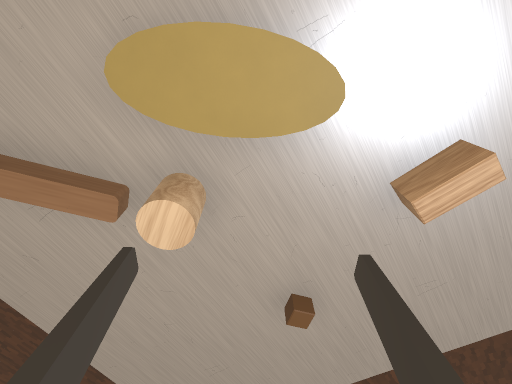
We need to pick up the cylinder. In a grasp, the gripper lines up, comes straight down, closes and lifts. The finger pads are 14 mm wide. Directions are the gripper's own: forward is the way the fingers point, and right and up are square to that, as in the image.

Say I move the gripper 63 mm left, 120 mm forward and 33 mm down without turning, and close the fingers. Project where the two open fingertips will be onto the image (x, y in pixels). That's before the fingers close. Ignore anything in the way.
(121, 196) and (230, 199)

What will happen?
It's held firmly, and lifts cleanly.
